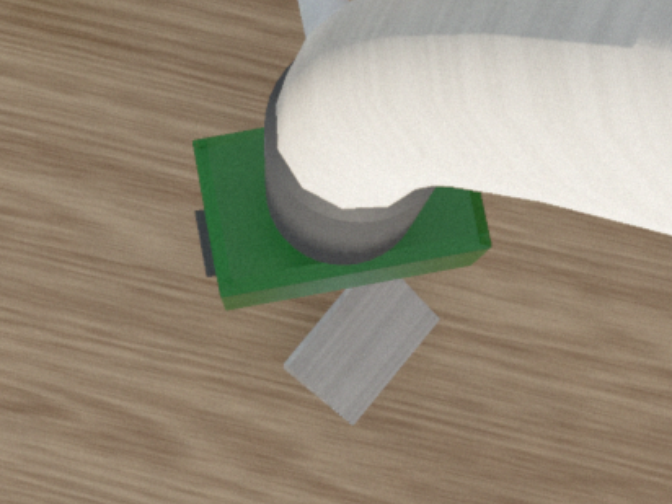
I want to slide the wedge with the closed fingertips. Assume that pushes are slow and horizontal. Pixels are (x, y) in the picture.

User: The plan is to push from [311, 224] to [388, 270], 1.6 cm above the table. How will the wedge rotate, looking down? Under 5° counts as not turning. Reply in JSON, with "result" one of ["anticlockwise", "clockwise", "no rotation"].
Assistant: {"result": "clockwise"}
